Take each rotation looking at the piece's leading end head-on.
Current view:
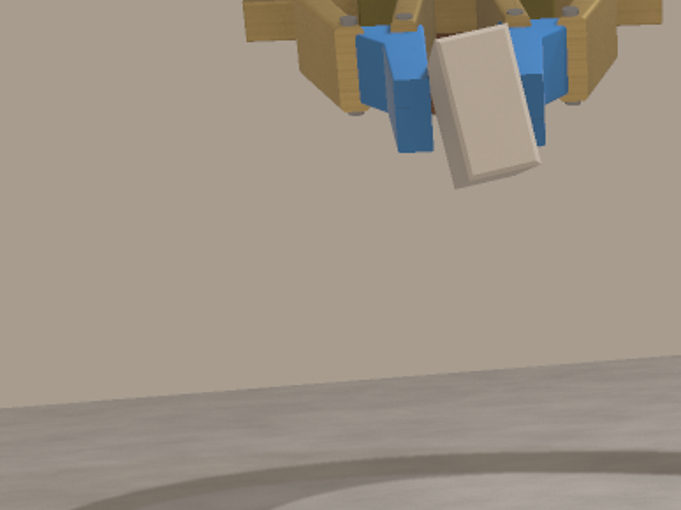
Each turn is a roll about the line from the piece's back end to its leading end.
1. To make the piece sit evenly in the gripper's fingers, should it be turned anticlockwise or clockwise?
clockwise
